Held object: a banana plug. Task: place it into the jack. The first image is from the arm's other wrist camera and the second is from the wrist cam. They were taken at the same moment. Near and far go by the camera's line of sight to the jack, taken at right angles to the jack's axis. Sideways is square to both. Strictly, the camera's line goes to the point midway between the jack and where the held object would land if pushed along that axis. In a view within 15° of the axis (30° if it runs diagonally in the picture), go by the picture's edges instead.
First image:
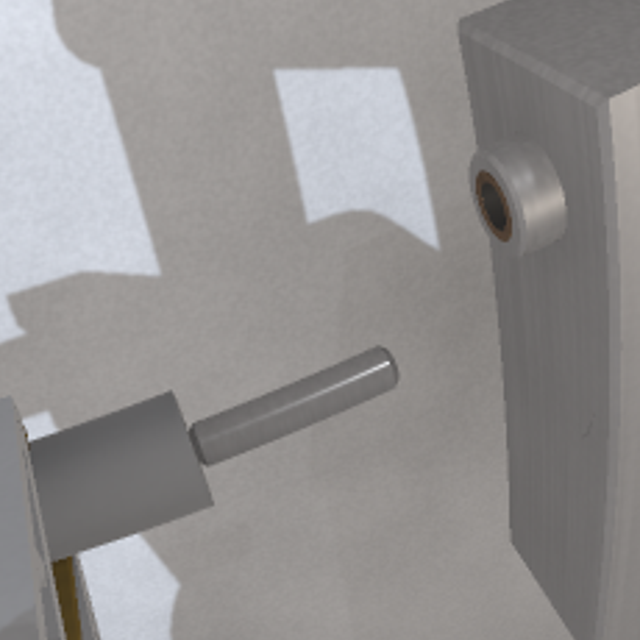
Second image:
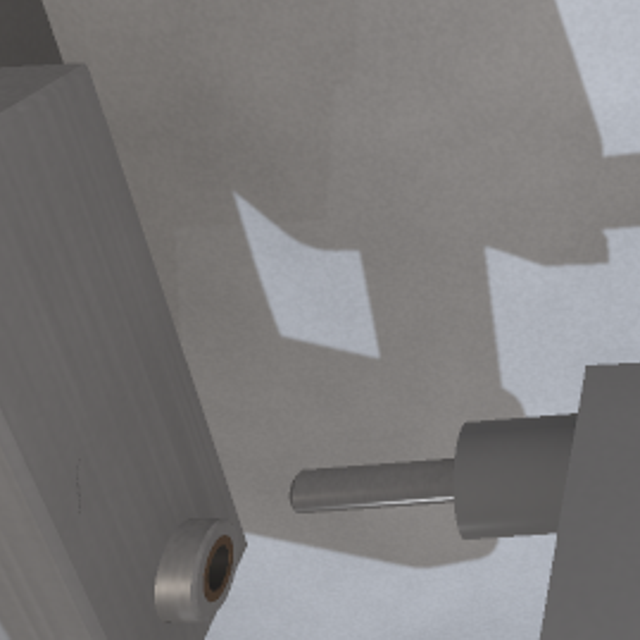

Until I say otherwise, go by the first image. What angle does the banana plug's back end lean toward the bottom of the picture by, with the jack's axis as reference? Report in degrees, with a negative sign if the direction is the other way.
2.4
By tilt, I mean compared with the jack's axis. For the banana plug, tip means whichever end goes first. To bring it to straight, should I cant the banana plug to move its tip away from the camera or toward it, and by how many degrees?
Tip away from the camera, 2.0°
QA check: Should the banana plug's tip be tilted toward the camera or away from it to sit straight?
The tip should be tilted 2.0° away from the camera.
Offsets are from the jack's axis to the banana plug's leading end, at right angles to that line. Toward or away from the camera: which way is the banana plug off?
Away from the camera
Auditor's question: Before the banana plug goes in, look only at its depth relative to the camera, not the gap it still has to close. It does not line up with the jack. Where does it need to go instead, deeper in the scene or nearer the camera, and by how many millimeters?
Nearer the camera, 6.6 mm
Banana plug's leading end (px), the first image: (392, 363)
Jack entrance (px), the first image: (493, 206)
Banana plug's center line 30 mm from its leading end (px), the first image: (57, 496)
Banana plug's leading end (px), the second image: (295, 491)
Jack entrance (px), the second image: (218, 567)
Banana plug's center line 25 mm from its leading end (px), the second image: (534, 474)
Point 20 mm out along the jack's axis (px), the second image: (399, 562)
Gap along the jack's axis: 10.9 mm
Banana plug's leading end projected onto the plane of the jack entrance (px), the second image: (192, 495)
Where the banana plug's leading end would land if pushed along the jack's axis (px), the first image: (505, 315)
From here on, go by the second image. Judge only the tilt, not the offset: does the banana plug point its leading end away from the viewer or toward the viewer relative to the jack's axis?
Away
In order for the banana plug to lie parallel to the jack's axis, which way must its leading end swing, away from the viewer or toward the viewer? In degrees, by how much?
Toward, 2.4°
